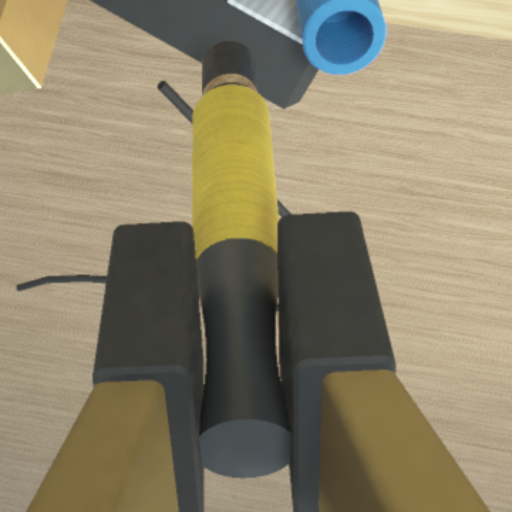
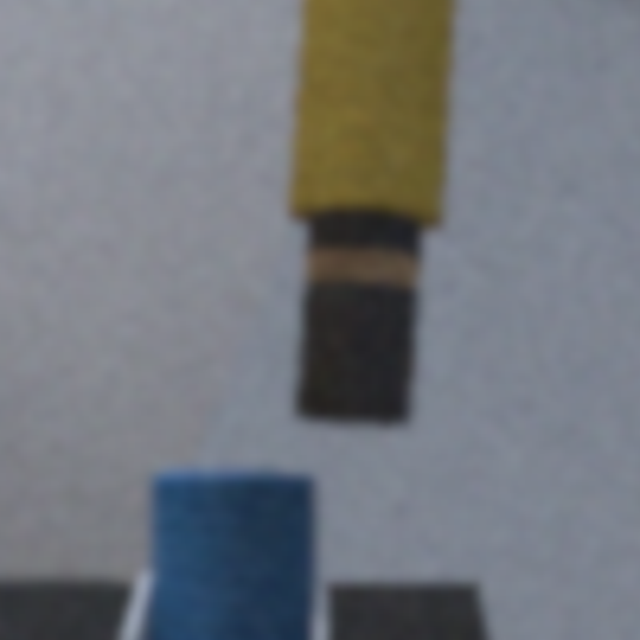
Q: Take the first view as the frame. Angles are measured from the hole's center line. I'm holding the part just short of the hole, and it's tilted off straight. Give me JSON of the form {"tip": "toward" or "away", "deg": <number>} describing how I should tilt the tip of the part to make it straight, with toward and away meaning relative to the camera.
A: {"tip": "away", "deg": 4}

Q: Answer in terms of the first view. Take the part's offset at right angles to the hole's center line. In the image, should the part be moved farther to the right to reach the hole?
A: Yes

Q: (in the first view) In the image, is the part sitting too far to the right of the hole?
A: No

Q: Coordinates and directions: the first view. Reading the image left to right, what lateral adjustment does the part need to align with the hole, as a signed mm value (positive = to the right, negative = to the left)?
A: +19 mm
